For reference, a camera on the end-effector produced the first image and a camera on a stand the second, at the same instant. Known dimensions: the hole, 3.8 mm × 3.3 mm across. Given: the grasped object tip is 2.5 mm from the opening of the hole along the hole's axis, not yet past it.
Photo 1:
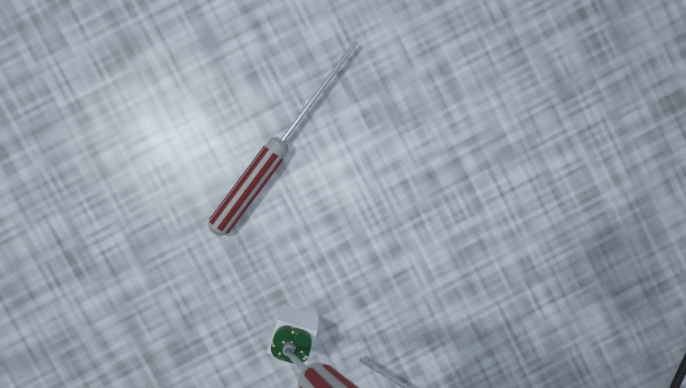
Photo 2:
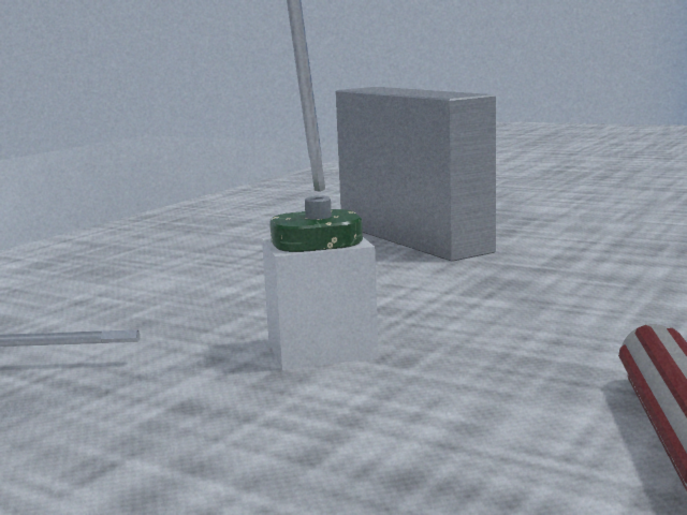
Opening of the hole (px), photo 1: (288, 350)
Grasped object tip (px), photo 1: (287, 351)
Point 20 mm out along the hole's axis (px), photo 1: (284, 366)
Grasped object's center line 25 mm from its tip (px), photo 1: (293, 357)
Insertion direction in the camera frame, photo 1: [-0.03, -0.04, 1.00]
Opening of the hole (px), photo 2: (317, 197)
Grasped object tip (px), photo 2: (319, 189)
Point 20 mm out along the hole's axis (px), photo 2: (313, 123)
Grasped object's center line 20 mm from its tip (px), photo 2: (310, 121)
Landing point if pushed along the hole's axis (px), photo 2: (320, 198)
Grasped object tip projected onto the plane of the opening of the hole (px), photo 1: (287, 349)
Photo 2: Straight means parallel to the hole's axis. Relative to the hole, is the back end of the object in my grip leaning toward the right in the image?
No
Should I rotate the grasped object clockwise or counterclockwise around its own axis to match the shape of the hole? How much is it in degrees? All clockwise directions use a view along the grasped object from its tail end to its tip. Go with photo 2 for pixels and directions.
Can't tell exactly from this view: somewhere between 49° clockwise and 10° clockwise. I'd look again from closer, or from another side.
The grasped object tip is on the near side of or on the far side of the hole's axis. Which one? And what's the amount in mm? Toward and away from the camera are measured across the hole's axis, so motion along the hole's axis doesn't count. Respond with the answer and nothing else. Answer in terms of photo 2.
Near side, 0.7 mm
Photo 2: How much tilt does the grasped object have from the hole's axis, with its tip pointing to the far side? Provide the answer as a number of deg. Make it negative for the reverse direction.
20
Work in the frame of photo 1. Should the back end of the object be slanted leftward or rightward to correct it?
It should be slanted leftward.
